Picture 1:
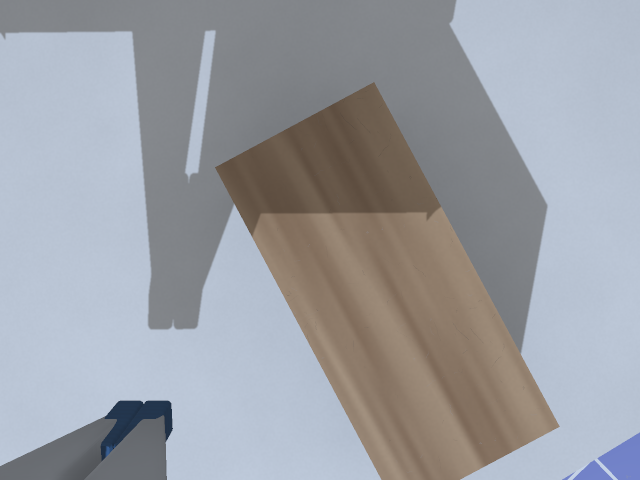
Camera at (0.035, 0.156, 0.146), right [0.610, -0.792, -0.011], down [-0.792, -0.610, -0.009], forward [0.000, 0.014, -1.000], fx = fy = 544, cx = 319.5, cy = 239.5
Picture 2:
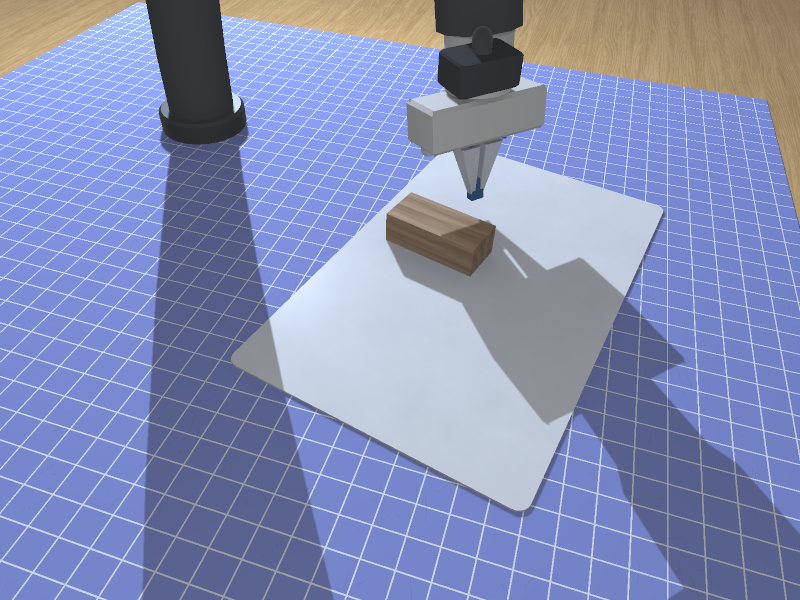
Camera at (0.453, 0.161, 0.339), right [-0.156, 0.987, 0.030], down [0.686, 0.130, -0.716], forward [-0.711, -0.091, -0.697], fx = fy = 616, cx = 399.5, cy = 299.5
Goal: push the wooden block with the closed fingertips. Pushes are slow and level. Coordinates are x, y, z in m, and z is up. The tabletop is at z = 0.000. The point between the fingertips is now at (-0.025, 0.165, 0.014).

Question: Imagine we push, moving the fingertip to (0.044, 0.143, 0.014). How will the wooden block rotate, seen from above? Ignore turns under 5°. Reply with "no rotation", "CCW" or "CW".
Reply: CW
